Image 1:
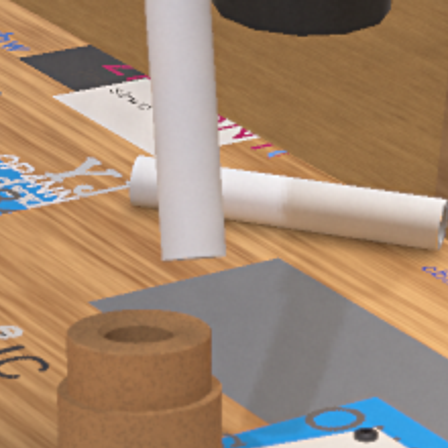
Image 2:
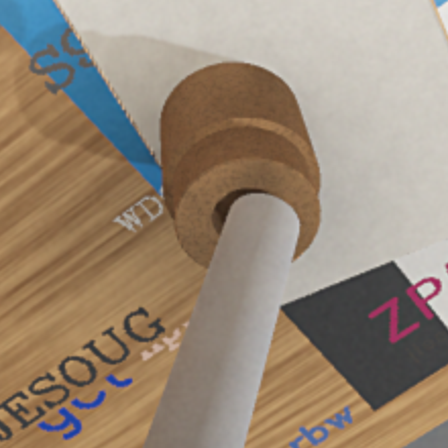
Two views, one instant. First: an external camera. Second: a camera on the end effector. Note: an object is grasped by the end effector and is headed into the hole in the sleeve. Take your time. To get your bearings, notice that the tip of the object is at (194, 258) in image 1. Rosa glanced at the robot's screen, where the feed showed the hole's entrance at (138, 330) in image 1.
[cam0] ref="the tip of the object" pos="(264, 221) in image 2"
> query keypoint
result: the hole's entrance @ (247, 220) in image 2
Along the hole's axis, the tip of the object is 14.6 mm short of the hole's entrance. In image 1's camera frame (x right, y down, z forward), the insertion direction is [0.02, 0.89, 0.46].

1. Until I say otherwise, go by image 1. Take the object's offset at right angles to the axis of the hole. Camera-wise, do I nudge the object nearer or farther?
farther
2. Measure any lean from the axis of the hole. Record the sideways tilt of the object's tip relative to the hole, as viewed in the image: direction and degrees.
Right, 4°
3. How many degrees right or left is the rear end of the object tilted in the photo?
4° left.
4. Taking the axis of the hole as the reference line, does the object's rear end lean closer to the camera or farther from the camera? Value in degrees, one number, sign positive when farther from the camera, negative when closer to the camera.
+19
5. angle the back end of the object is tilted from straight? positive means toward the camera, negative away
-19°
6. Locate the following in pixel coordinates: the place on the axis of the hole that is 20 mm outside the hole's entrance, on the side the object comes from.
(138, 229)
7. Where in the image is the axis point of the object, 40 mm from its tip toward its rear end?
(180, 44)
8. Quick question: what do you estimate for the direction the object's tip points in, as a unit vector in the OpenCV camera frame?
[0.07, 0.99, 0.14]
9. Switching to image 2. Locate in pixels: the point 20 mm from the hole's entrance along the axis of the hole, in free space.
(260, 291)
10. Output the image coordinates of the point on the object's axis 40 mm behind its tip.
(204, 412)
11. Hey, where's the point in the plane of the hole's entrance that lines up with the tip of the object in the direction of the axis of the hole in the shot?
(254, 174)
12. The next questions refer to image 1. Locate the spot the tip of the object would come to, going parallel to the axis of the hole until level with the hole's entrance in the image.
(194, 331)
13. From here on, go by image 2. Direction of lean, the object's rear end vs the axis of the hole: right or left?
Left
